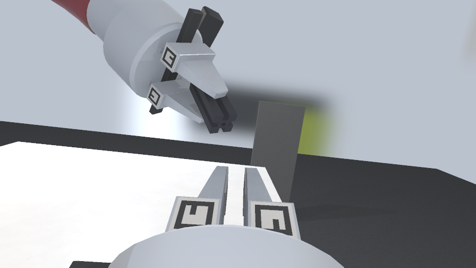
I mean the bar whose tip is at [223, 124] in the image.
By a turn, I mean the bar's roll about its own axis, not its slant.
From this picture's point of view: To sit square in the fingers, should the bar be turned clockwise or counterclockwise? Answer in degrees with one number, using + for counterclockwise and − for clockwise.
-13
